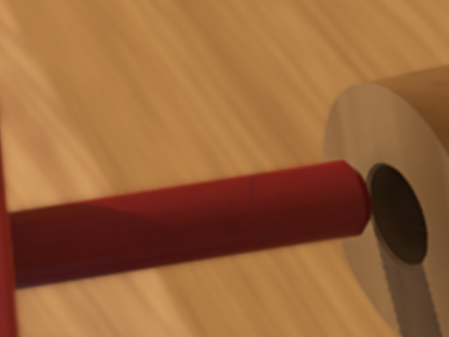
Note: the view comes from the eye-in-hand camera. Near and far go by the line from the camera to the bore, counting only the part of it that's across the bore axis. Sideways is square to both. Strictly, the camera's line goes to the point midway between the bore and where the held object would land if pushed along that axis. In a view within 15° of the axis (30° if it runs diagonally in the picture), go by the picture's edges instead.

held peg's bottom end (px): [359, 195]
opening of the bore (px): [395, 215]
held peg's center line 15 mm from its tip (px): [152, 228]
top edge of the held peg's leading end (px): [352, 169]
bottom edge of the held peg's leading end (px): [366, 222]
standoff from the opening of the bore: 2 mm
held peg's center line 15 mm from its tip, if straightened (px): [163, 242]
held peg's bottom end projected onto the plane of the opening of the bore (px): [381, 190]

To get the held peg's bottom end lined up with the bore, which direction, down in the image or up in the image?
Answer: down

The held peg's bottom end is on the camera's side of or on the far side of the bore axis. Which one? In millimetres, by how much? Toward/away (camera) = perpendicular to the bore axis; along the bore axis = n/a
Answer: 1 mm to the far side

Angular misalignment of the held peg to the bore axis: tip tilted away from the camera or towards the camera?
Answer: towards

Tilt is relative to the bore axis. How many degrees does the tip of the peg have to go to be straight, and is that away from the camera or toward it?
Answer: 7°, away from the camera
